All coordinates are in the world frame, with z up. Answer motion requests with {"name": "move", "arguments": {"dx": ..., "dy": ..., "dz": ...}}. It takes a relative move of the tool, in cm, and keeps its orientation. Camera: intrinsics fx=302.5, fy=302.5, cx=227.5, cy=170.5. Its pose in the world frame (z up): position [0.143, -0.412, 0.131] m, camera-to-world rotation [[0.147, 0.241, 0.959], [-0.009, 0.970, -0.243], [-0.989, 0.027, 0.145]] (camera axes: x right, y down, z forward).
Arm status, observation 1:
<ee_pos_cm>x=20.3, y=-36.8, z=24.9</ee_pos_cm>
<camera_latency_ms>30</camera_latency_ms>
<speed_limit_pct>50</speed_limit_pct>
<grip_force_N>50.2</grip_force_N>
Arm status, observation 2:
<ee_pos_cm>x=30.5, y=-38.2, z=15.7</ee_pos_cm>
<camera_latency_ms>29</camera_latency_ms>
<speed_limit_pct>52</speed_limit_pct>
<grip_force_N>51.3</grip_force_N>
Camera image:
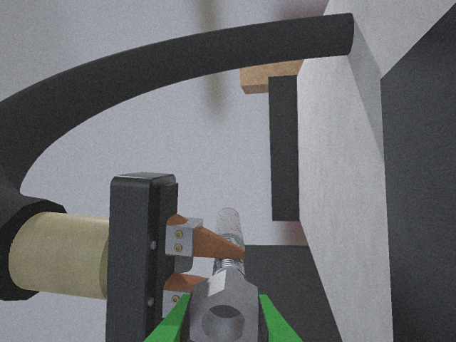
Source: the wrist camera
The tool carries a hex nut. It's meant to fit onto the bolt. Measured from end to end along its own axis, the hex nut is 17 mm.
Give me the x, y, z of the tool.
x=30.5, y=-38.2, z=15.7

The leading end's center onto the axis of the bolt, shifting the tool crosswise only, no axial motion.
{"name": "move", "arguments": {"dx": -0.1, "dy": -0.4, "dz": -0.2}}

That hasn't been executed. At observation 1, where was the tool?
x=20.3, y=-36.8, z=24.9
